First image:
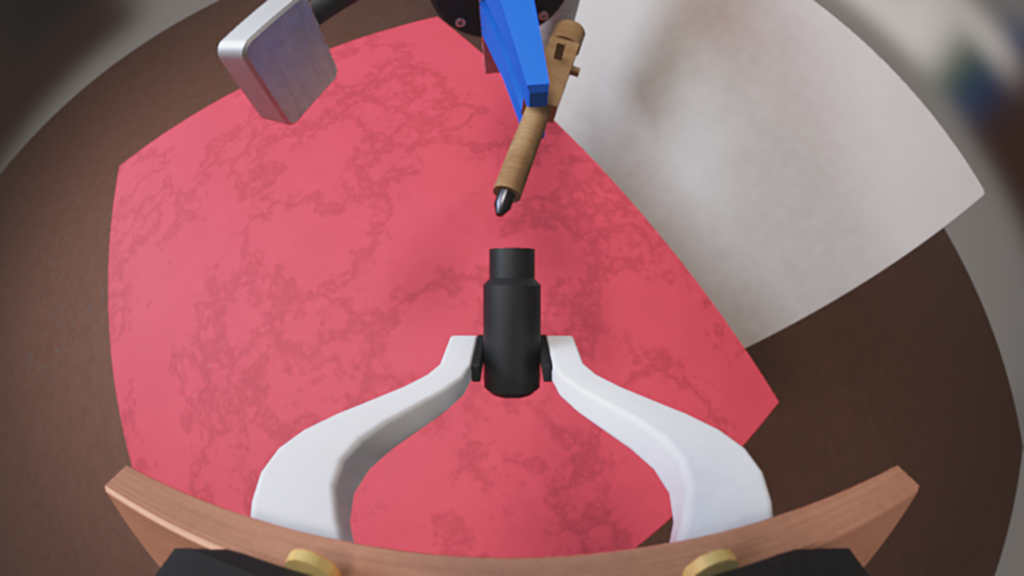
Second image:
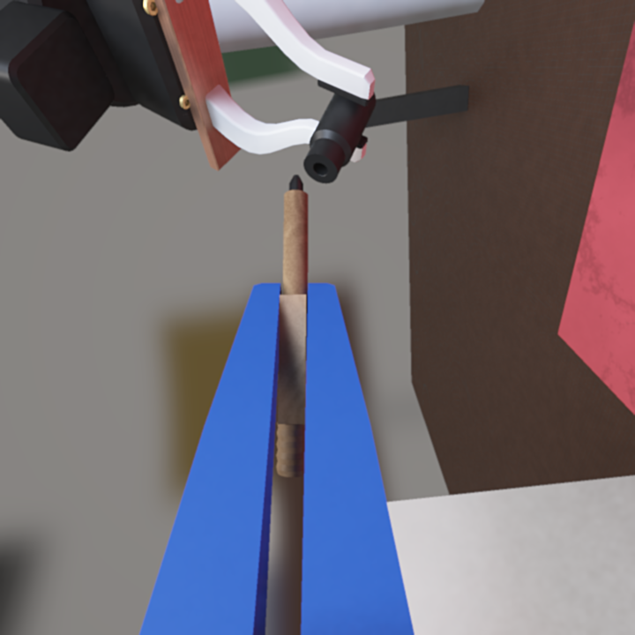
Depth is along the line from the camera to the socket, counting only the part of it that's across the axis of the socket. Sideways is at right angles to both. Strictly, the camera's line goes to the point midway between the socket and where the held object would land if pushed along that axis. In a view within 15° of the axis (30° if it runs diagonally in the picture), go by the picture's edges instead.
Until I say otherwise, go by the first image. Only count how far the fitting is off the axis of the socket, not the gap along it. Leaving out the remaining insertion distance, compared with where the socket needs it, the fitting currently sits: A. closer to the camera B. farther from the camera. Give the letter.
A
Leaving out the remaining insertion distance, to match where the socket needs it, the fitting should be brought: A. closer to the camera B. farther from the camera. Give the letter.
B
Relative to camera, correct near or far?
Far
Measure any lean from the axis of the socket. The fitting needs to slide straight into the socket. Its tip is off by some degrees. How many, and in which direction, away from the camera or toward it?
21 degrees, toward the camera.
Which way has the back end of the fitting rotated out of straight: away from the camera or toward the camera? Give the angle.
Away from the camera, 21°
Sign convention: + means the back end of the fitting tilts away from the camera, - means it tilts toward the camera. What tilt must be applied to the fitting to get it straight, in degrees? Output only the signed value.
-21
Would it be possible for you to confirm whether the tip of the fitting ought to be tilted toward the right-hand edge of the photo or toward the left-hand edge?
It ought to be tilted toward the right-hand edge.
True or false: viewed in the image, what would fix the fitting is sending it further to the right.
True
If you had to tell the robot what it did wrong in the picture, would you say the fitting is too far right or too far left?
I'd say it's too far left.
